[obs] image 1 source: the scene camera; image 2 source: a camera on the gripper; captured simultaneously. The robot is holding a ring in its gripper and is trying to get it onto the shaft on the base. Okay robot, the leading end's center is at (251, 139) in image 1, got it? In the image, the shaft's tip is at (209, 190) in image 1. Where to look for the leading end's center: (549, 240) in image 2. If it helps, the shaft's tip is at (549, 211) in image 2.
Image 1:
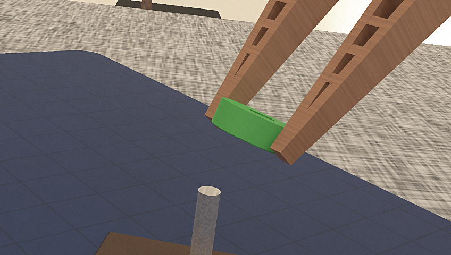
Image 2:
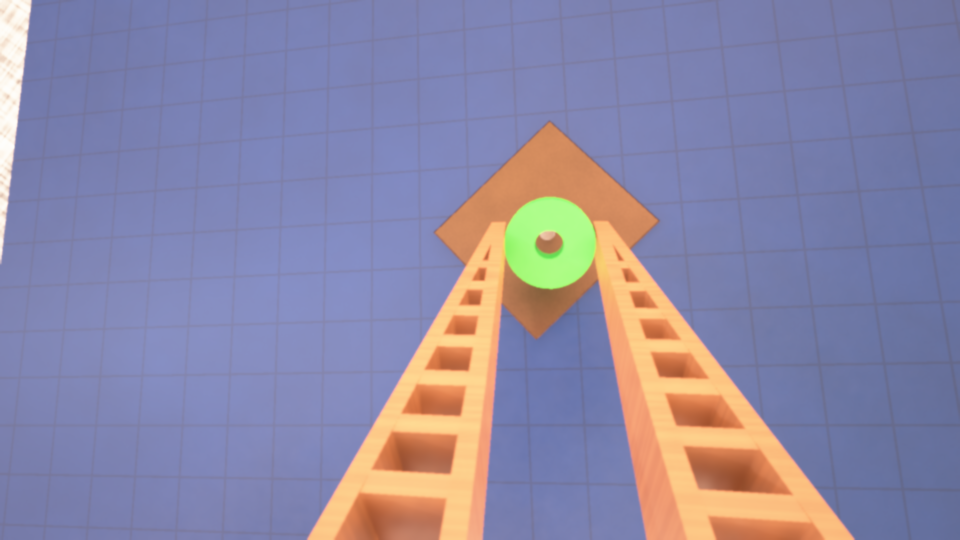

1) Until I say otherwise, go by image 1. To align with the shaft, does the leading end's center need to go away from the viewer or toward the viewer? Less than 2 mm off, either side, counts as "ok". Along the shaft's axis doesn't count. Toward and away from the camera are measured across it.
toward
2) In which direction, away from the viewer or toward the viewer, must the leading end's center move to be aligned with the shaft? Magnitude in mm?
8.7 mm toward
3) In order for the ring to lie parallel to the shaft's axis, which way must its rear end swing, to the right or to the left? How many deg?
16 degrees left
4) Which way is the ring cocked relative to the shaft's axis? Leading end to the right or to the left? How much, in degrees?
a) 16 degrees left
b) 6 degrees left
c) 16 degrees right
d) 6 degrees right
a
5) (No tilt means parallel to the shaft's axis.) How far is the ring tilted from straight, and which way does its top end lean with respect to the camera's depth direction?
13 degrees, top end away from the camera
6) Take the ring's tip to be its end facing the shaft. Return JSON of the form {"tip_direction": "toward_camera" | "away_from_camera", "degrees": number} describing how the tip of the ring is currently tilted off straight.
{"tip_direction": "toward_camera", "degrees": 13}
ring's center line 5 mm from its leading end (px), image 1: (258, 125)
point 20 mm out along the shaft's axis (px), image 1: (218, 128)
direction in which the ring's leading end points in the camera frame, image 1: [-0.41, 0.91, 0.09]
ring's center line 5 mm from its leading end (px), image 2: (549, 242)
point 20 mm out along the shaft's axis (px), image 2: (550, 194)
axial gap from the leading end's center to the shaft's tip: 15.1 mm
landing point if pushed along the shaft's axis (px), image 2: (548, 248)
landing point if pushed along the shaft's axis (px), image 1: (244, 184)
